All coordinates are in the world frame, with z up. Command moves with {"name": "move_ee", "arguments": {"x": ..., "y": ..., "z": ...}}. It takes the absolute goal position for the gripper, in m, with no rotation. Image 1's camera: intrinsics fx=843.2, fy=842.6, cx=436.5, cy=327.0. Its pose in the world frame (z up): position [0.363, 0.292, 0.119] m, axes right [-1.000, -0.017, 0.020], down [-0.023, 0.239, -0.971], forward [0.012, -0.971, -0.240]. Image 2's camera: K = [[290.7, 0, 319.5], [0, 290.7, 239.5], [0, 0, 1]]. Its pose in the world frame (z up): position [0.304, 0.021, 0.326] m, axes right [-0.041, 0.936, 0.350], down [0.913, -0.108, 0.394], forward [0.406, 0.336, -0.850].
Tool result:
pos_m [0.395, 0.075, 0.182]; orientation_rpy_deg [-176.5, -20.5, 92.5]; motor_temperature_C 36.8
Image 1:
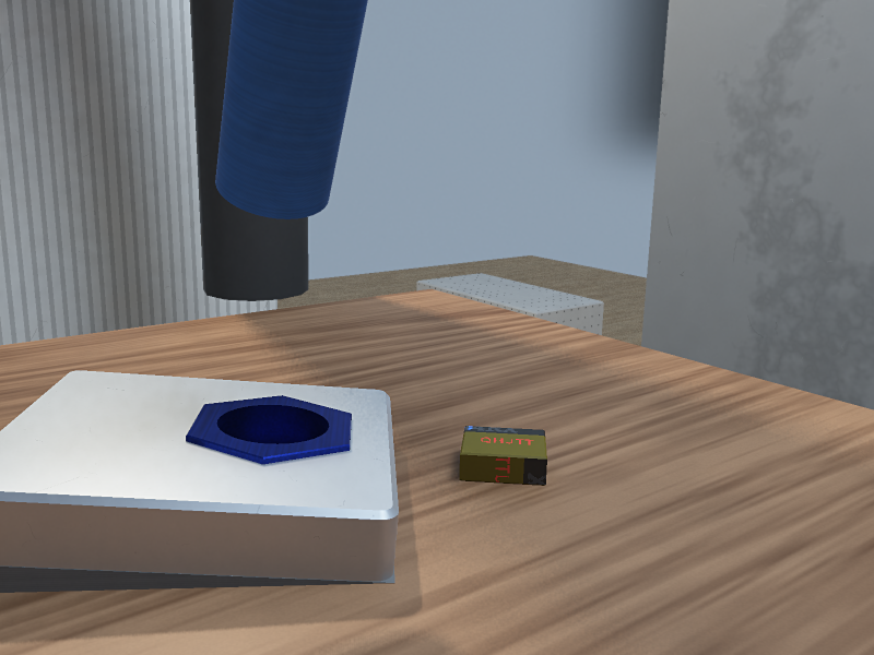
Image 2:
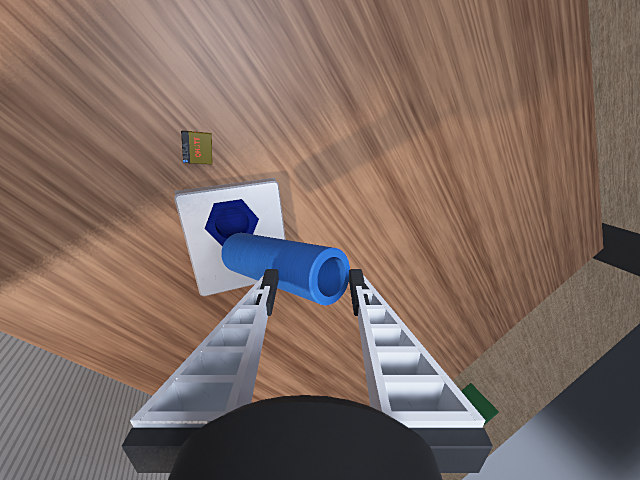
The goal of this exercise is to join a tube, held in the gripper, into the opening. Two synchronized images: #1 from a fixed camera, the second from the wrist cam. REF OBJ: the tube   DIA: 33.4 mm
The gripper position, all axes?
[0.395, 0.075, 0.182]

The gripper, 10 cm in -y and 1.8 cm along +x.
{"name": "move_ee", "arguments": {"x": 0.413, "y": -0.025, "z": 0.182}}

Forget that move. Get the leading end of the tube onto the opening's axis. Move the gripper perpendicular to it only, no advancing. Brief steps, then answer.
Now at [0.395, 0.075, 0.182]
Move by [-0.004, 0.000, 0.000]
x: 0.395 - 0.004 = 0.391
y: 0.075 + 0.000 = 0.075
z: 0.182 + 0.000 = 0.182
Answer: {"name": "move_ee", "arguments": {"x": 0.391, "y": 0.075, "z": 0.182}}
